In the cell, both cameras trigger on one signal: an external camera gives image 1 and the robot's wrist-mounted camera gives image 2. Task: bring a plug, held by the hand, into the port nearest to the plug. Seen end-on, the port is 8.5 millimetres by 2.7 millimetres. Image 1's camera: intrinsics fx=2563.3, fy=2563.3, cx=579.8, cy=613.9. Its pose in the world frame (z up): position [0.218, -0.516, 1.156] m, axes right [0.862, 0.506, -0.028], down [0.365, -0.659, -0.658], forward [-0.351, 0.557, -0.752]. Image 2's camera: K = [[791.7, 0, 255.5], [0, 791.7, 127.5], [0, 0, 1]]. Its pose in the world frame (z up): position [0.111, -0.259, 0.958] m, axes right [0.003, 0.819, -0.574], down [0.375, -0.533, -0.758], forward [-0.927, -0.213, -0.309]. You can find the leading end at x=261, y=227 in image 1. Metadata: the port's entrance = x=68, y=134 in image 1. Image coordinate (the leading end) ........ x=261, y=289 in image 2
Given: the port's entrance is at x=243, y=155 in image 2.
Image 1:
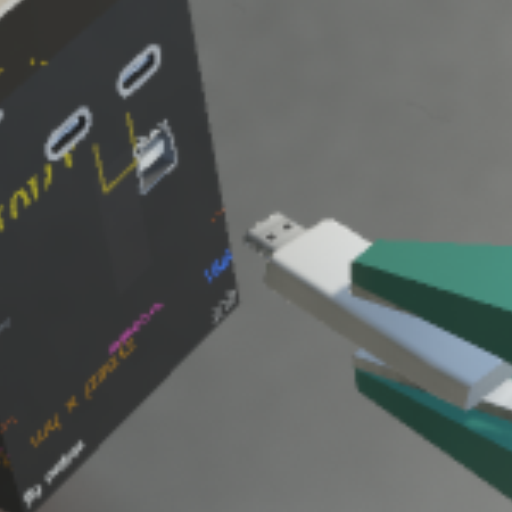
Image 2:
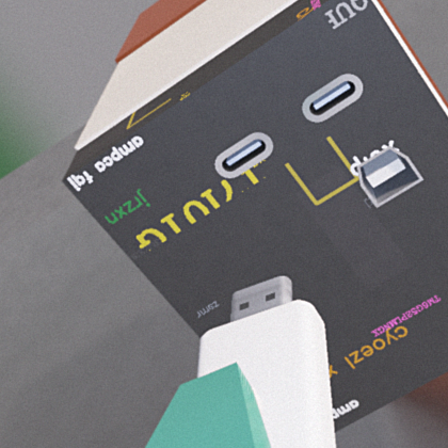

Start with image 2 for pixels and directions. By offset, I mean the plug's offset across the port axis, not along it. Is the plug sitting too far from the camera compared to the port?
Yes
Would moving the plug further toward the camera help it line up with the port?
Yes
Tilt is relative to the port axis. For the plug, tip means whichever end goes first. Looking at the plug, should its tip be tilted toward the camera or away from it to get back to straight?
away
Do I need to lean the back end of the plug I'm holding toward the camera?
Yes.
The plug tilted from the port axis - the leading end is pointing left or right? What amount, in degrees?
0 deg
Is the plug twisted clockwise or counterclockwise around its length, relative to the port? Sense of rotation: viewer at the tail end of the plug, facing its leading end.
Clockwise
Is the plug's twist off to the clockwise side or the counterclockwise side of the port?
clockwise
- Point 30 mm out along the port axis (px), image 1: x=230, y=195
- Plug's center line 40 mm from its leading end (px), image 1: x=472, y=364
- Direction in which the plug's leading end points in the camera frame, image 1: [-0.79, -0.53, 0.29]
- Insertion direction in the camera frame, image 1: [-0.86, -0.36, 0.35]
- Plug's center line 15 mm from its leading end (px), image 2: x=261, y=383
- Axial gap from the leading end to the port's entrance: 34.7 mm
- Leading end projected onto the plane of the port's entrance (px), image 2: x=259, y=174
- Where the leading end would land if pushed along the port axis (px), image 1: x=74, y=156
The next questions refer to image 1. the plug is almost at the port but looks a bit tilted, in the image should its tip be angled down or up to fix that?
its tip should be angled down.
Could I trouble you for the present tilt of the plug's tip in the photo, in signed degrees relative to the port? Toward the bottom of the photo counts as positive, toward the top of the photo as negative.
-11°
